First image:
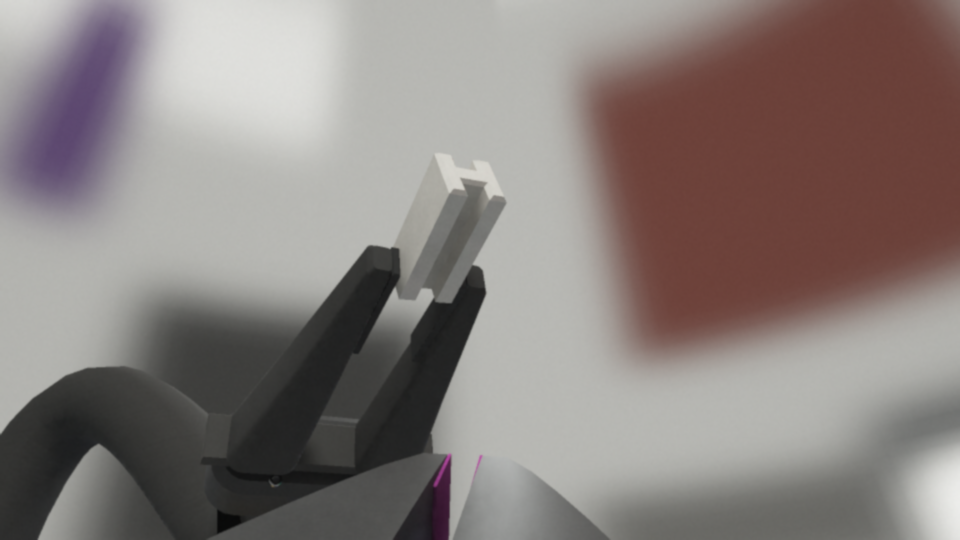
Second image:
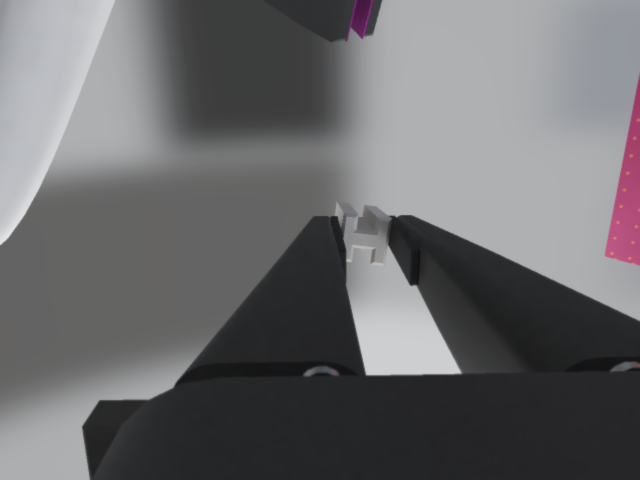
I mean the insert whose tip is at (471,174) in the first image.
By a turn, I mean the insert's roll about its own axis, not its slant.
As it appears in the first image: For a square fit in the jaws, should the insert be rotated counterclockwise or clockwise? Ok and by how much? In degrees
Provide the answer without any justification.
7° clockwise

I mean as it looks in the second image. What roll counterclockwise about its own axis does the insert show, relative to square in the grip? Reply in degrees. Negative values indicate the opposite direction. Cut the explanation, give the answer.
-7

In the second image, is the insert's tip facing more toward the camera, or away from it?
away
